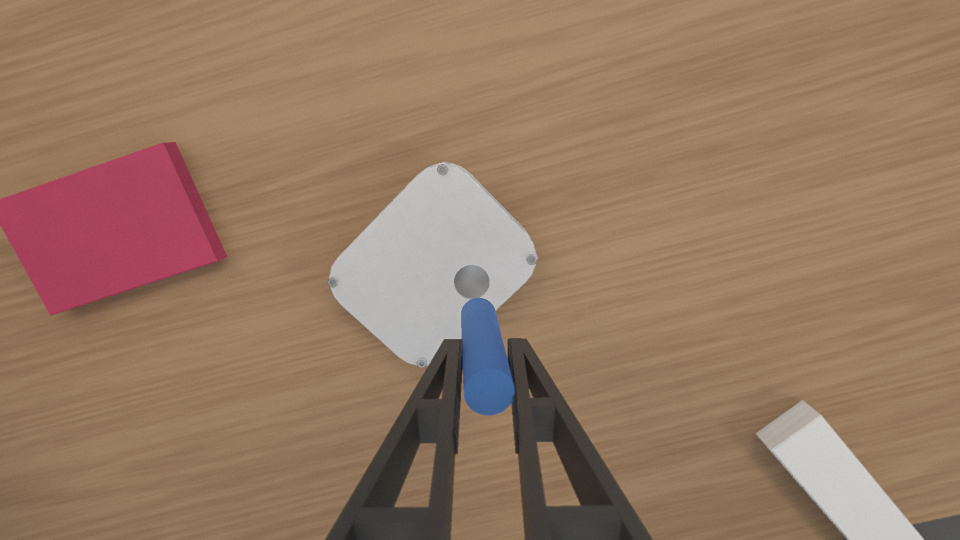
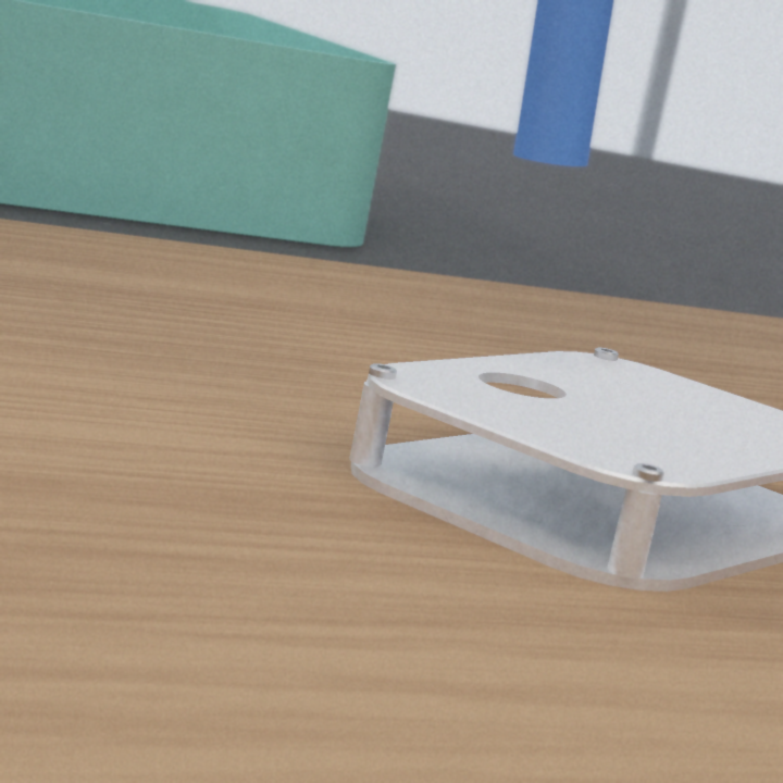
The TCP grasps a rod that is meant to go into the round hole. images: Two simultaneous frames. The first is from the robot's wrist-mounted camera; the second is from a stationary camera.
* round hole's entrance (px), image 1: (471, 282)
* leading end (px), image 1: (478, 314)
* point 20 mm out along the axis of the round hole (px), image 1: (470, 297)
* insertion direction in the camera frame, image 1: [0.00, -0.24, 0.97]
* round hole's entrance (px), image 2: (522, 385)
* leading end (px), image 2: (550, 159)
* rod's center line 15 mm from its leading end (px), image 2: (565, 62)
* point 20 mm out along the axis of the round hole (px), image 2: (548, 263)
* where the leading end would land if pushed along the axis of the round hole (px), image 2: (503, 380)
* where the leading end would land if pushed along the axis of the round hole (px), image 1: (479, 284)
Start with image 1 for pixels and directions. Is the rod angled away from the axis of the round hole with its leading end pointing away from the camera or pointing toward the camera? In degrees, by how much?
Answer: 1° away
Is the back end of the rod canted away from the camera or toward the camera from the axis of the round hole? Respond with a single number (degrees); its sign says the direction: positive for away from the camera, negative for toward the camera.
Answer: -1
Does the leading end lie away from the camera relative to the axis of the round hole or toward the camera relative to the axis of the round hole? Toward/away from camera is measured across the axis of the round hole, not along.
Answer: away
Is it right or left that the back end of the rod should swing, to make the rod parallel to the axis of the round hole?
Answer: left
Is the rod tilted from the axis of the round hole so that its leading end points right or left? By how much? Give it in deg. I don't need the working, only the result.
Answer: 3° left
